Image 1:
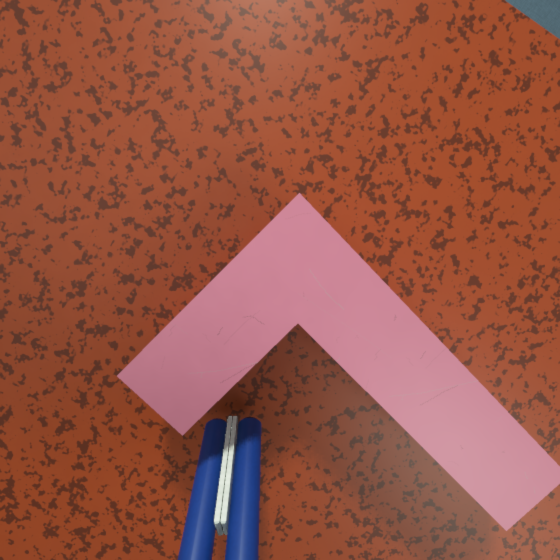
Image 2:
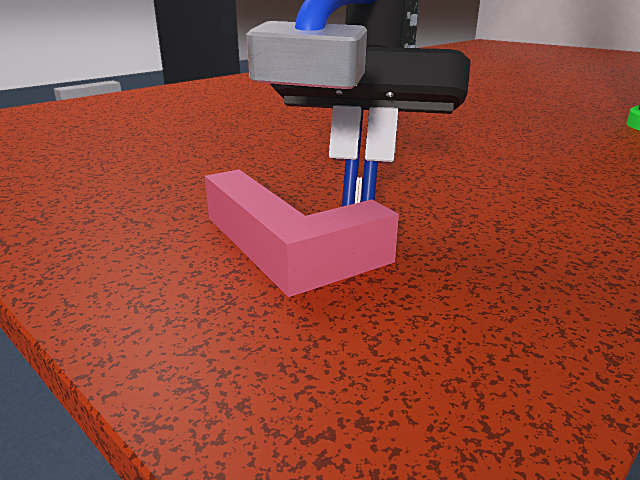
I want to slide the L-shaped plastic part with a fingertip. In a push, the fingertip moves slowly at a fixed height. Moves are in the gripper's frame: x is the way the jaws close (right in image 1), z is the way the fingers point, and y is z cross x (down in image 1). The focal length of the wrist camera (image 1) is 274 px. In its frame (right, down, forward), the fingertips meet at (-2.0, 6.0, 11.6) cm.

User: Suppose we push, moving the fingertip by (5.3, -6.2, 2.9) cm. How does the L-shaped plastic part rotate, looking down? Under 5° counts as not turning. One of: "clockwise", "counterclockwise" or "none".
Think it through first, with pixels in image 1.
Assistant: The push goes from (233, 422) to (357, 257).
In image 1, it goes mostly up.
The center of mass is at (339, 348). Projected to the push's height, it's at (333, 339).
The push's line passes left of the center of mass.
Pushing up, left of the center of mass, turns it clockwise.
Answer: clockwise

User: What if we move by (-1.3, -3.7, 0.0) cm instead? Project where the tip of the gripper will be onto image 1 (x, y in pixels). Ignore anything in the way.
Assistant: (186, 359)
